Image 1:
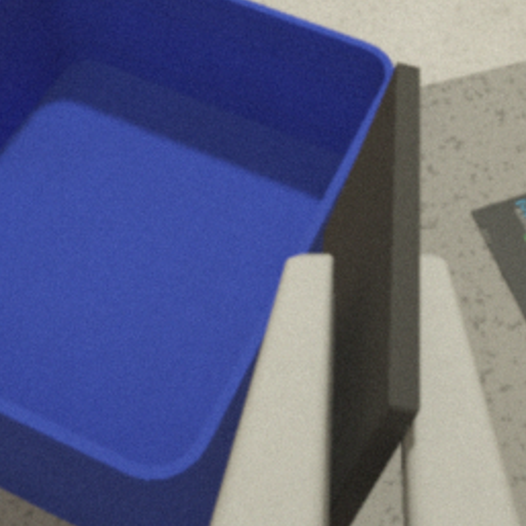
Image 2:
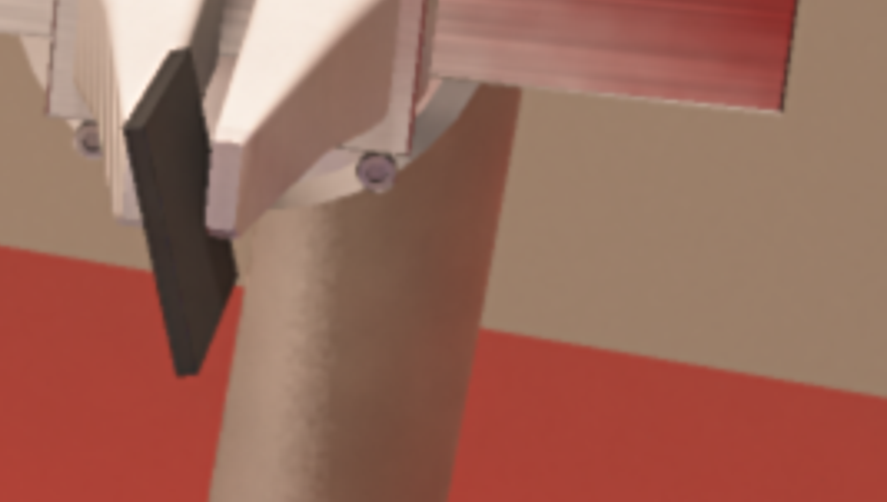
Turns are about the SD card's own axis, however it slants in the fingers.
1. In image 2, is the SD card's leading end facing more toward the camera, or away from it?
toward
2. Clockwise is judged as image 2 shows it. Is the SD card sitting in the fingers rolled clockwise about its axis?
no
